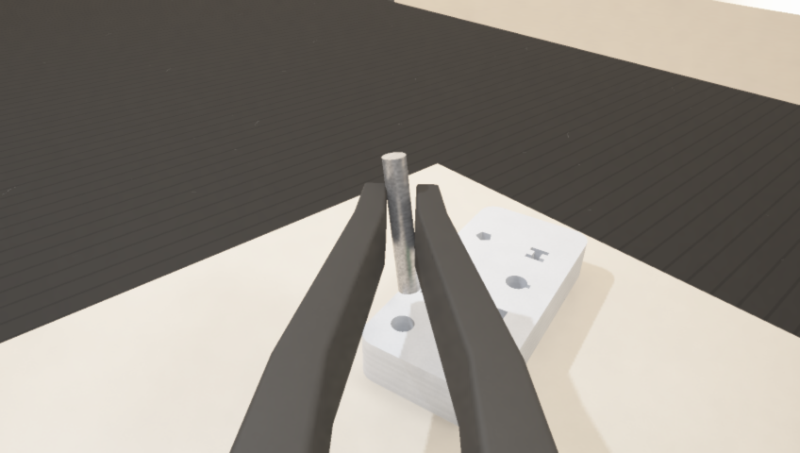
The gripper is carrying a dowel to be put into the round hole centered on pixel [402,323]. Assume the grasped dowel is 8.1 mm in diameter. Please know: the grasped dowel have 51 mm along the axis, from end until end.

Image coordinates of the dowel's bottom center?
(409,288)

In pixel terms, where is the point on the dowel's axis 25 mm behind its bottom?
(402,226)

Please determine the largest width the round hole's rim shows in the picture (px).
24

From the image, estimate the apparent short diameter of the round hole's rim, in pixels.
16

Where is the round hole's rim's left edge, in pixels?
(390,323)

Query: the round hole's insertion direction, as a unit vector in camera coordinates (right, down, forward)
[-0.02, 0.84, 0.54]

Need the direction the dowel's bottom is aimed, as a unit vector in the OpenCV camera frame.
[0.11, 0.91, 0.40]

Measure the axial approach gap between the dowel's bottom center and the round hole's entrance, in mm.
8

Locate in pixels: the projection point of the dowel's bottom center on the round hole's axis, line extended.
(403,307)

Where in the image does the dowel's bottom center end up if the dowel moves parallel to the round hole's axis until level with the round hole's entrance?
(408,304)

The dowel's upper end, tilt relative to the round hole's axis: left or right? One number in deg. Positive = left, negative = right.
7

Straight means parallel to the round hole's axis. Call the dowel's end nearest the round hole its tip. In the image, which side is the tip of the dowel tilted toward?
Right

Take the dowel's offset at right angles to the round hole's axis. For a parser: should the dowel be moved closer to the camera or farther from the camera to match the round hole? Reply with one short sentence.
It should be moved closer to the camera.

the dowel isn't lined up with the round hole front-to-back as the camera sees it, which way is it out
back, away from the camera

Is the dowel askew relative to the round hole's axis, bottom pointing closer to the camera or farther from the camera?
Closer

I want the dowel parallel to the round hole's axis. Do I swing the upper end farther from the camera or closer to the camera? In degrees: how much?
9 degrees closer
